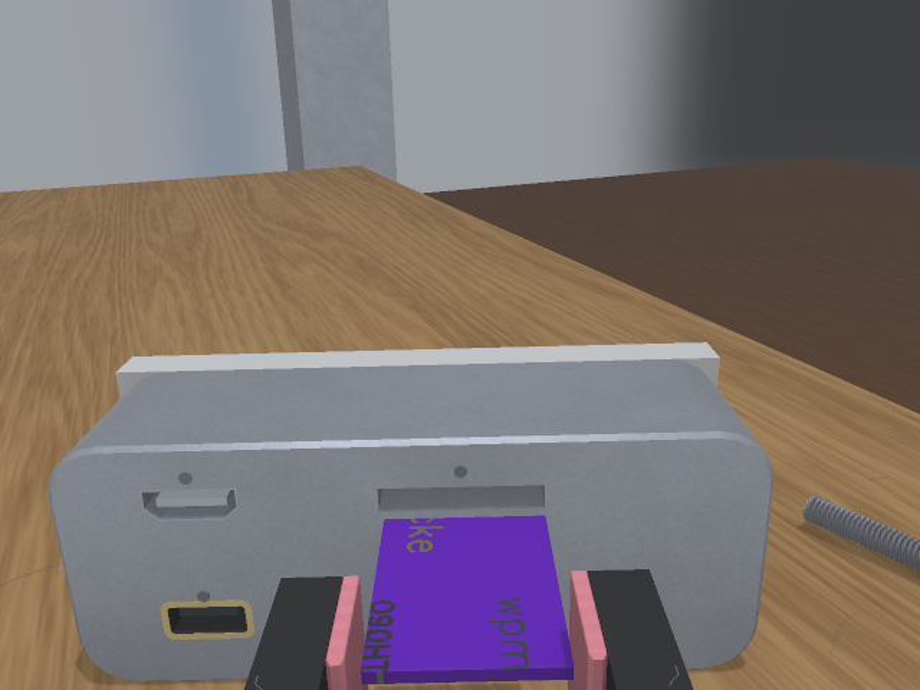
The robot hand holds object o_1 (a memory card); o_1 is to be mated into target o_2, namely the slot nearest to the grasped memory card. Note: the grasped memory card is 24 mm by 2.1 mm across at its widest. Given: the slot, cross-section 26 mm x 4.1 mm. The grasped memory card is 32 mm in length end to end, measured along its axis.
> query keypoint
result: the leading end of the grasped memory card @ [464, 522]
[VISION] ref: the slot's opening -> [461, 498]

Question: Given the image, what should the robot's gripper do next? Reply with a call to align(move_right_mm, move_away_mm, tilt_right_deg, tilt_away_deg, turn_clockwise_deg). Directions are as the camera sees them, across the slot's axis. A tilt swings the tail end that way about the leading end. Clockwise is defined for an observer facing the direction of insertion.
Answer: align(-0.5, -0.5, 0, 0, 0)
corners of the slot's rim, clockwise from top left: [377, 488], [544, 484], [544, 508], [378, 512]
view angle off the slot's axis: 30 degrees
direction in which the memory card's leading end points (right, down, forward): [0.00, -0.34, 0.94]
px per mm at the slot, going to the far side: 5.6
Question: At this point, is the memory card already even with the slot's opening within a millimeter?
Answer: no
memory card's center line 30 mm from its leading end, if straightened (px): [467, 663]
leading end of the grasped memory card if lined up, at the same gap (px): [461, 520]
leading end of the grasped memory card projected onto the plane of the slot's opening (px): [464, 501]
